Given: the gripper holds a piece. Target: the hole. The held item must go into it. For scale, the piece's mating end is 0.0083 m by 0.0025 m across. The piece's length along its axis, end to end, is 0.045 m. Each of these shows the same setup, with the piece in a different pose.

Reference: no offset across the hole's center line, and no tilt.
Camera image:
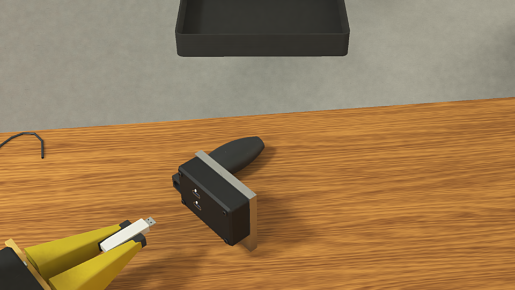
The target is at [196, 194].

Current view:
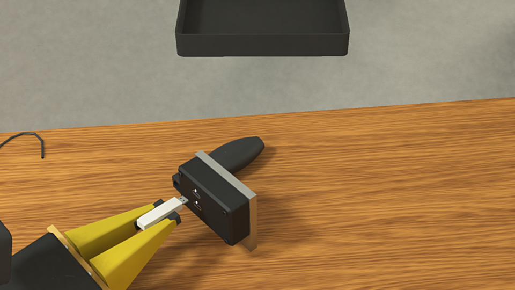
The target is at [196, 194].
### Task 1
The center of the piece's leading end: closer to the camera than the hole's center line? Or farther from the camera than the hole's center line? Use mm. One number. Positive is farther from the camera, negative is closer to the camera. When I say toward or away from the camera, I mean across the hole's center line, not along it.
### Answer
+1.5
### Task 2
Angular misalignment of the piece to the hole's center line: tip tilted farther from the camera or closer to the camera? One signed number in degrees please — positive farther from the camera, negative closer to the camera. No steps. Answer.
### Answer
+5.2
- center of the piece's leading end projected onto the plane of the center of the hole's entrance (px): [194, 193]

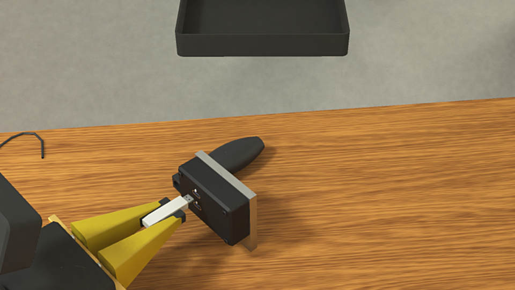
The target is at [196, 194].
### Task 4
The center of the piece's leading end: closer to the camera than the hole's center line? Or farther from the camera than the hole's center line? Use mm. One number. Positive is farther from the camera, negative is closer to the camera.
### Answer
+0.1
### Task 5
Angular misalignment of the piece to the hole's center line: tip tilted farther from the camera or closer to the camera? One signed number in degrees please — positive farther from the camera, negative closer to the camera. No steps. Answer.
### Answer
+2.7
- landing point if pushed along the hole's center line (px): [196, 194]

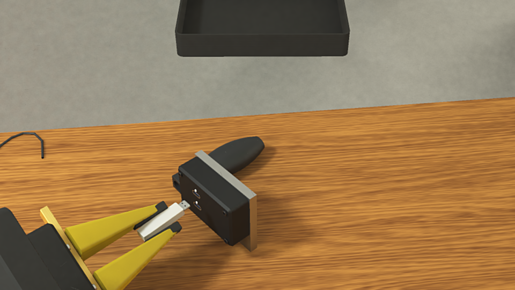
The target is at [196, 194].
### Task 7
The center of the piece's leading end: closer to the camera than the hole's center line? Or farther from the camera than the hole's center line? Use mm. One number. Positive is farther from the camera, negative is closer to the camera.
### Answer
-9.7
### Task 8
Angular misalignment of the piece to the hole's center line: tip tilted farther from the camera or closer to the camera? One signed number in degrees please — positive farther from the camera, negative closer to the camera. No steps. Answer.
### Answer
-4.2
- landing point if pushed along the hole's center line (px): [201, 194]

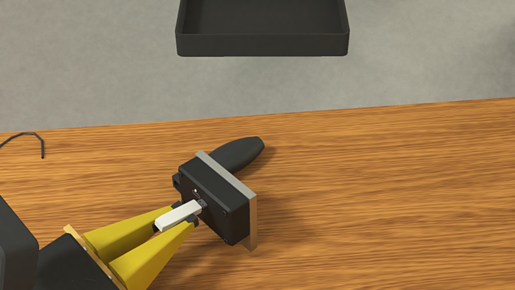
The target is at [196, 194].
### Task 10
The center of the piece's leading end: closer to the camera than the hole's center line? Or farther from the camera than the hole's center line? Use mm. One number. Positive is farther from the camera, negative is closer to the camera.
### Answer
-6.7
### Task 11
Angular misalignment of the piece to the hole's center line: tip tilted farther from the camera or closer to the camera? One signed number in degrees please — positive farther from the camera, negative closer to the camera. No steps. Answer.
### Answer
+5.8
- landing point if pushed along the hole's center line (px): [204, 202]

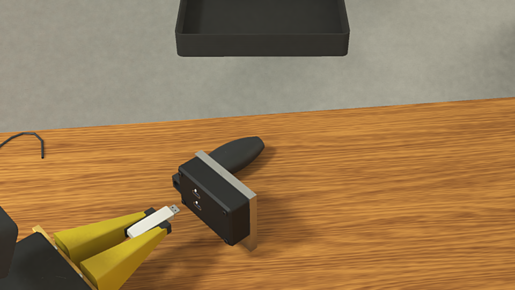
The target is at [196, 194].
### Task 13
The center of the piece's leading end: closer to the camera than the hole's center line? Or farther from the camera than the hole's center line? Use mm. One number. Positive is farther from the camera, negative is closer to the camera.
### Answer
+2.3
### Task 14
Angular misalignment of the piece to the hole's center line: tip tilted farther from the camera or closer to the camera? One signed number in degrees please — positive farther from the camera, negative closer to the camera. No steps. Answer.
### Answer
+2.7
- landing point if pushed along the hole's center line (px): [196, 196]

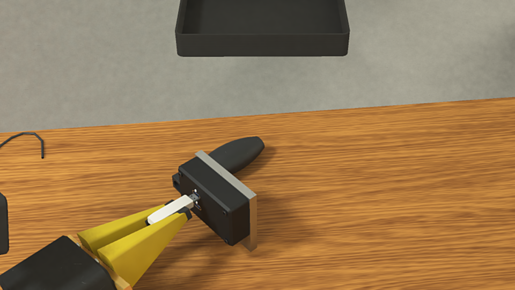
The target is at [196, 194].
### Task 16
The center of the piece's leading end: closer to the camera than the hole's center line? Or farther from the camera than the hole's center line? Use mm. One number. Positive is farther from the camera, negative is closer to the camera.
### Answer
-1.4
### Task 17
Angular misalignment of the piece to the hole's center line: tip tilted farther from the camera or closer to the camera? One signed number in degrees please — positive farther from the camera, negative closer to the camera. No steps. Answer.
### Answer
+4.3
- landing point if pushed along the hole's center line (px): [197, 195]
